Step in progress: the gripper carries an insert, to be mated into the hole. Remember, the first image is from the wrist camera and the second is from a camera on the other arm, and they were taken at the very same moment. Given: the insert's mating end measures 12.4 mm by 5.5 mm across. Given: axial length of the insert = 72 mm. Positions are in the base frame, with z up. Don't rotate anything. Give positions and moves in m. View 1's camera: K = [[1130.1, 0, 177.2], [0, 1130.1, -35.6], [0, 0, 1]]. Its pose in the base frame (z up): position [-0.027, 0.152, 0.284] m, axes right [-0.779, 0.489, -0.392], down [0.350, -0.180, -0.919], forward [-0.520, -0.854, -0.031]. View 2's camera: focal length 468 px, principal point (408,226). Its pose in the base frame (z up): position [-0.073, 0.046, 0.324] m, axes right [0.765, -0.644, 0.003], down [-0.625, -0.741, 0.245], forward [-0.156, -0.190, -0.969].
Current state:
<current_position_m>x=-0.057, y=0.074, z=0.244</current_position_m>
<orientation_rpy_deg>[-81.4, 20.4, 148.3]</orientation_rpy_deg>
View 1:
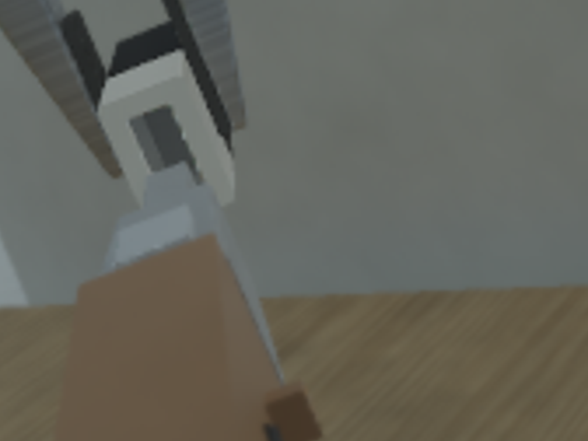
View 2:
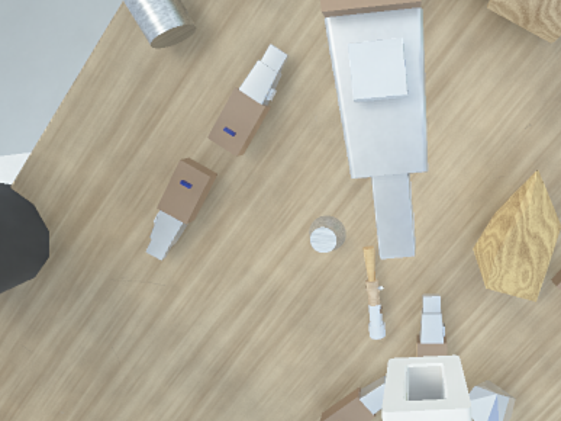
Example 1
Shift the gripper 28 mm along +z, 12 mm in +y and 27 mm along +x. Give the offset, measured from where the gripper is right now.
x=0.027, y=0.012, z=0.028
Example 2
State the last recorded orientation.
[-81.4, 20.4, 148.3]
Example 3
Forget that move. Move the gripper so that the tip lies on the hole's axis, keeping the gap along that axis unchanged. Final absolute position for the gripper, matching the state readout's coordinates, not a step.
x=-0.055, y=0.072, z=0.244
